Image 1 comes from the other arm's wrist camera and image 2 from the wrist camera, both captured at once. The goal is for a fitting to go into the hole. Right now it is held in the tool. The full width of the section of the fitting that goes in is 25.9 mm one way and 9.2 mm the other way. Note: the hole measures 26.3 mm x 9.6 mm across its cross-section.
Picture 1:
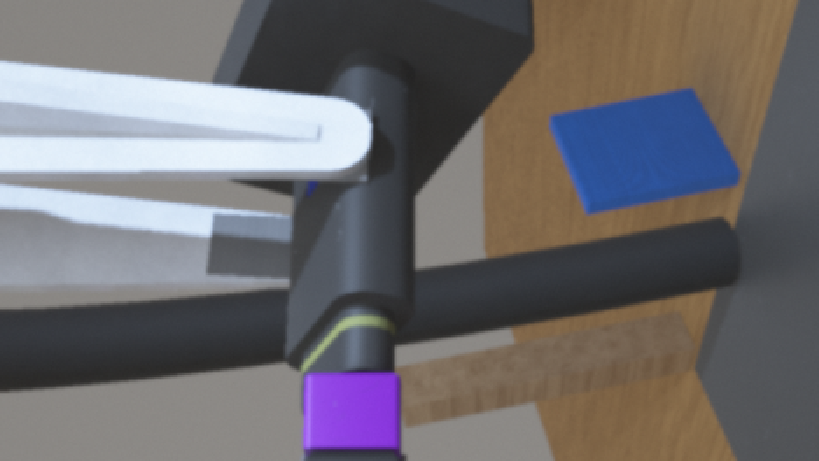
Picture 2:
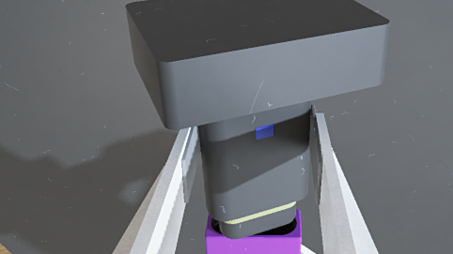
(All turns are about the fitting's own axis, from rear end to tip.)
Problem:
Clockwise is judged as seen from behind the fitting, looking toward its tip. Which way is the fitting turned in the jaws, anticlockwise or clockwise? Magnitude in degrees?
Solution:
anticlockwise, 24°
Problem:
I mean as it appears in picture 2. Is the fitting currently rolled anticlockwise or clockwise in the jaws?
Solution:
anticlockwise
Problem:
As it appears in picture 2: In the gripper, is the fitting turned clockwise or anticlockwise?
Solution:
anticlockwise
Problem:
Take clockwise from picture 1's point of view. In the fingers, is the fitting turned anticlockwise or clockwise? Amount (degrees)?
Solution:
clockwise, 24°
